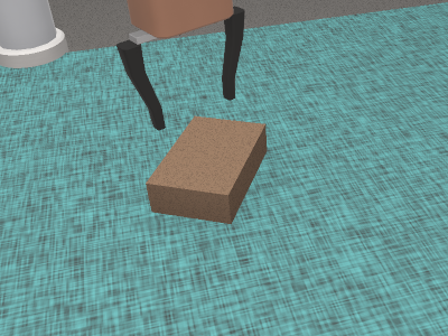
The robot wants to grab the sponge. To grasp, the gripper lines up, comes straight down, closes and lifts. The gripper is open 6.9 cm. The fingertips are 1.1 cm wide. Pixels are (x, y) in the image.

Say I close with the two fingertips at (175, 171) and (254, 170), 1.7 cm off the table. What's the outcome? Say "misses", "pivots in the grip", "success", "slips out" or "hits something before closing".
hits something before closing
